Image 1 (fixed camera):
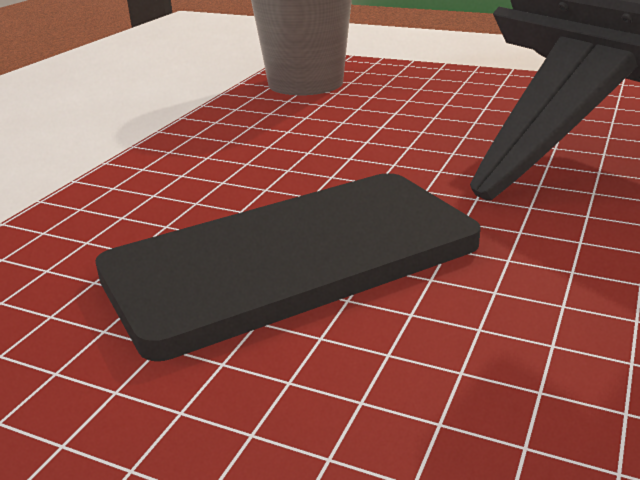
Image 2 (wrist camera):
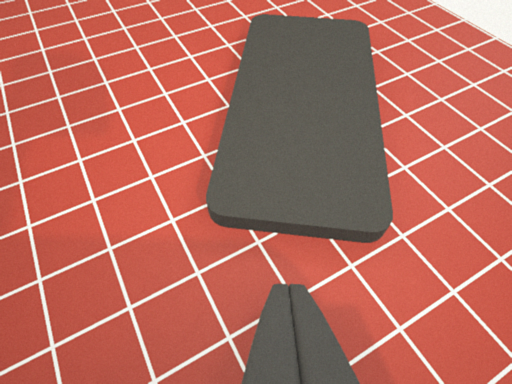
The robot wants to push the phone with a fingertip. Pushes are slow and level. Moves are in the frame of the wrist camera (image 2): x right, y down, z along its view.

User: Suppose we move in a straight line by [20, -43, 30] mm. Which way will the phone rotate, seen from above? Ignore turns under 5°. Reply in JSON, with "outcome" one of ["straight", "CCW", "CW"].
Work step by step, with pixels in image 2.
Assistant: The push goes from [288, 291] to [328, 167].
In image 2, it goes mostly up.
The center of mass is at [303, 100].
The push's line passes right of the center of mass.
Pushing up, right of the center of mass, turns it counterclockwise.
Answer: {"outcome": "CCW"}

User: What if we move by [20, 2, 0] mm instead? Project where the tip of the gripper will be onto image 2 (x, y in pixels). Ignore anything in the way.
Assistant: [349, 297]
